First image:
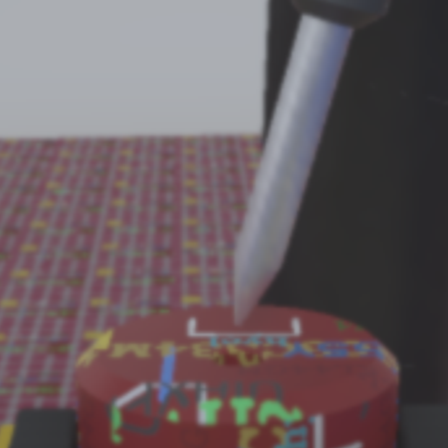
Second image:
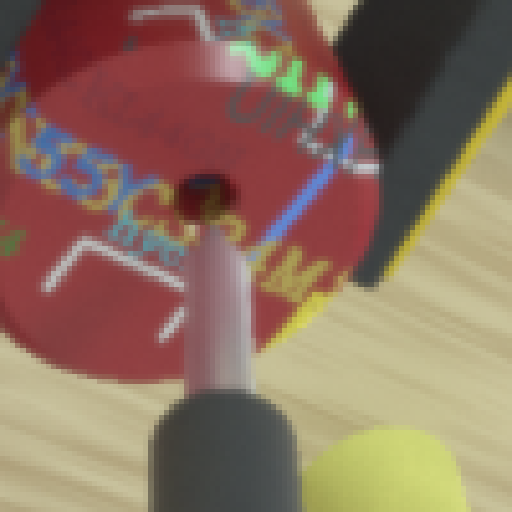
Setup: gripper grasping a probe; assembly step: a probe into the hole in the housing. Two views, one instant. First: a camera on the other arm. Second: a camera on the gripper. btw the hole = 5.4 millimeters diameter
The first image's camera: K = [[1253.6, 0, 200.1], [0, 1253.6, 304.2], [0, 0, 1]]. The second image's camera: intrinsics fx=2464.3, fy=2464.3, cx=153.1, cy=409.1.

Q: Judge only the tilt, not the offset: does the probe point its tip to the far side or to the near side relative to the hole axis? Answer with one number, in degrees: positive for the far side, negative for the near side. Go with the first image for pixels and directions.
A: 3
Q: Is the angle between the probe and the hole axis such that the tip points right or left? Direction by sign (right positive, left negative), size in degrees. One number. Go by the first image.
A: -16
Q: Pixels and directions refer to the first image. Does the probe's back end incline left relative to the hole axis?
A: No
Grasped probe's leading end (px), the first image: (238, 324)
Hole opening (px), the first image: (238, 356)
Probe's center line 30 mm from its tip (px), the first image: (319, 50)
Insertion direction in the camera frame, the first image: [0.02, 0.96, 0.28]
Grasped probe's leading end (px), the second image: (213, 228)
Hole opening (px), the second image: (203, 202)
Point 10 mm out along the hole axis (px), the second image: (230, 277)
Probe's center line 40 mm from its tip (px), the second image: (224, 490)
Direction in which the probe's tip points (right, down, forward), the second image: [0.00, -0.50, 0.86]
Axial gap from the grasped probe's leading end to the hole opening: 4 mm
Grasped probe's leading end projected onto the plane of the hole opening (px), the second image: (203, 202)
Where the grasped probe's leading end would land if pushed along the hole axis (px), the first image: (238, 356)
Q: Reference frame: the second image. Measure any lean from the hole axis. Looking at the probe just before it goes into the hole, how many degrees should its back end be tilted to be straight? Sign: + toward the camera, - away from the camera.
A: -14°
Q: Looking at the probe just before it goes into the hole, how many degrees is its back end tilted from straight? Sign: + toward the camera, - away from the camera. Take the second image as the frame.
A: +14°
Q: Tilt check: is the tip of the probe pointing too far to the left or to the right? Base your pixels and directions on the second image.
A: right
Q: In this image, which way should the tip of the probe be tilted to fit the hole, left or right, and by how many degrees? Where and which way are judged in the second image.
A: Left, 7 degrees
